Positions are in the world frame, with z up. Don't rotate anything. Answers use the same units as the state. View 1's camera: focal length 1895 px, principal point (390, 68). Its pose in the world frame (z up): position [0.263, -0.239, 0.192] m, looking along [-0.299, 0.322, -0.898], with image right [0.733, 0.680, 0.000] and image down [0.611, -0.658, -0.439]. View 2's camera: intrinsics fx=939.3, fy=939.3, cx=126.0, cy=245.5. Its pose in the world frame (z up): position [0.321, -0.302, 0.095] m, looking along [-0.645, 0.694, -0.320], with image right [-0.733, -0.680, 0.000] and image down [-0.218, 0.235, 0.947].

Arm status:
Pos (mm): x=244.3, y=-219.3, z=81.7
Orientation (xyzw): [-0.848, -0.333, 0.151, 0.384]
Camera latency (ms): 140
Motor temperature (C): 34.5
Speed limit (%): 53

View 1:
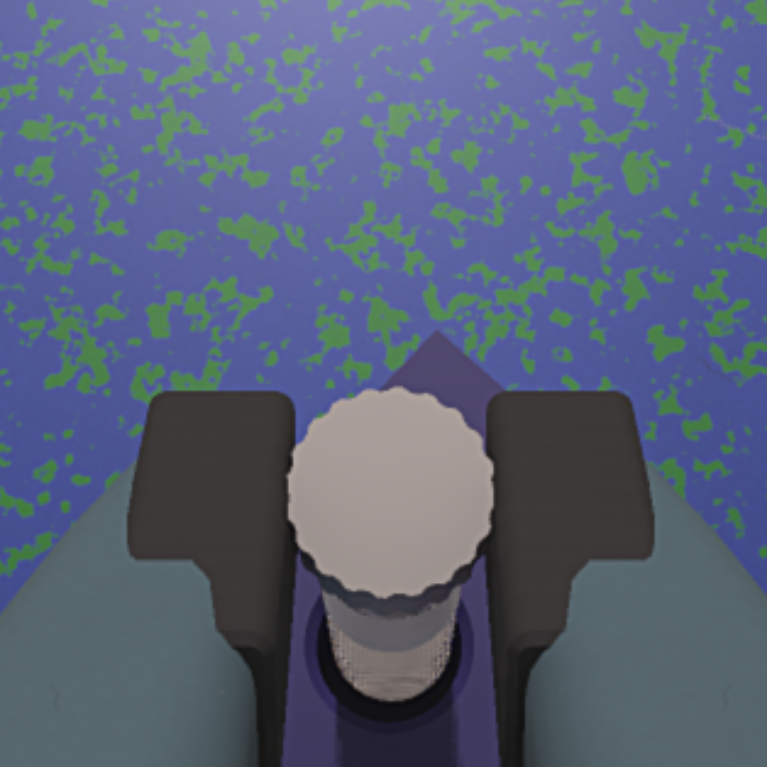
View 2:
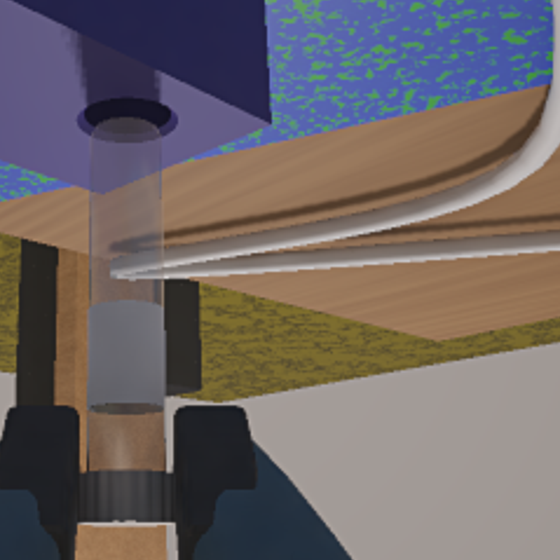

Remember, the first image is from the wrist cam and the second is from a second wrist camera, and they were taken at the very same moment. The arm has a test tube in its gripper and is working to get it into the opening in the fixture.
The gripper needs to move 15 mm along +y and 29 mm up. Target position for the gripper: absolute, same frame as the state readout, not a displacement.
x=244.3, y=-204.3, z=110.7

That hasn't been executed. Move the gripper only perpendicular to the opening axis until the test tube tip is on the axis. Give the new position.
x=244.2, y=-219.5, z=81.7
